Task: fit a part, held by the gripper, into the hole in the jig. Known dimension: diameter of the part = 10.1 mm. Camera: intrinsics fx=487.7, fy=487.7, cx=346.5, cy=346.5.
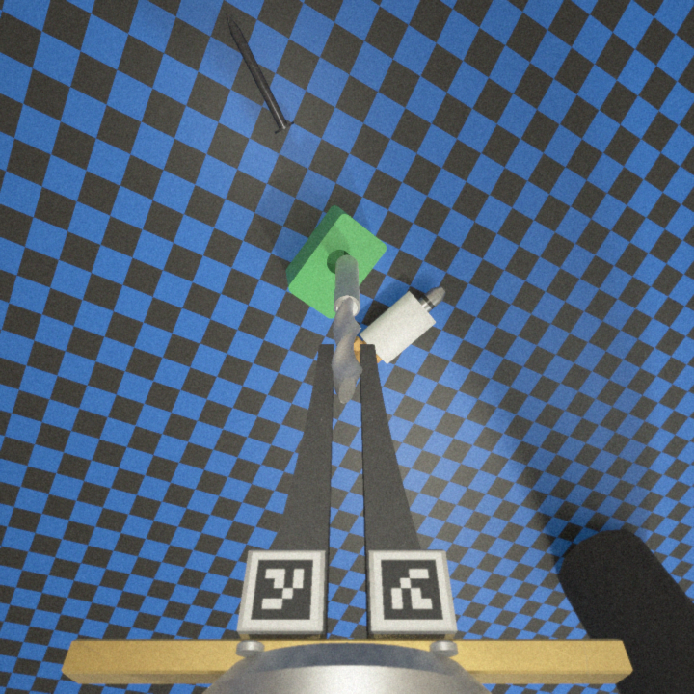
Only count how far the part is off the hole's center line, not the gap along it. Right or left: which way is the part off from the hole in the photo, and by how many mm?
Right, 2.9 mm

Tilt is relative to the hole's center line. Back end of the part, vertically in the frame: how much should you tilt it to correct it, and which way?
10.9°, up

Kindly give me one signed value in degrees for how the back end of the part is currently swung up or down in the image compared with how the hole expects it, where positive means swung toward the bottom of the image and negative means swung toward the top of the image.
+10.9°

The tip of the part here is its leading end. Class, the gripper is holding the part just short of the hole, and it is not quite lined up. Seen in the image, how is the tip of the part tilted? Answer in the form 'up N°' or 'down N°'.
up 10.9°

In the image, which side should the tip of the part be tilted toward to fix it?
Left
